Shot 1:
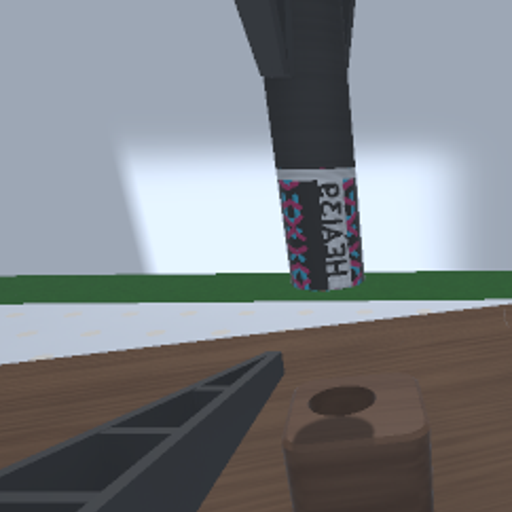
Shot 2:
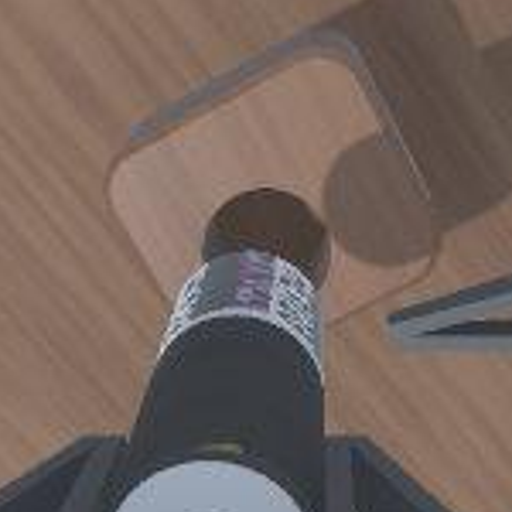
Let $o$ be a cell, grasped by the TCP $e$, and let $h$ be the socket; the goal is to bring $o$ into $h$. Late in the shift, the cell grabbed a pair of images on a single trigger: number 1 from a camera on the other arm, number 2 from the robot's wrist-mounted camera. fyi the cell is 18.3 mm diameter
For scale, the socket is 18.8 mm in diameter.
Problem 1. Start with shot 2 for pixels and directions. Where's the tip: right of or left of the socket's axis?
left

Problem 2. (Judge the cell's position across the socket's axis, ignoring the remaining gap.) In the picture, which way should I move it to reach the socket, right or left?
right

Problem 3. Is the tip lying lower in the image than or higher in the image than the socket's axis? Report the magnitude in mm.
lower, 0.6 mm
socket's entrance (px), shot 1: (342, 400)
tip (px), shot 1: (328, 282)
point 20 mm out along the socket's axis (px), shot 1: (334, 332)
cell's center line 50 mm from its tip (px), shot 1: (304, 59)
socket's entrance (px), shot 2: (266, 253)
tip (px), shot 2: (249, 323)
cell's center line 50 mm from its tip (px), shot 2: (223, 483)
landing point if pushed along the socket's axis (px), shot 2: (260, 257)
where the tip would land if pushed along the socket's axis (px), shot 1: (342, 398)
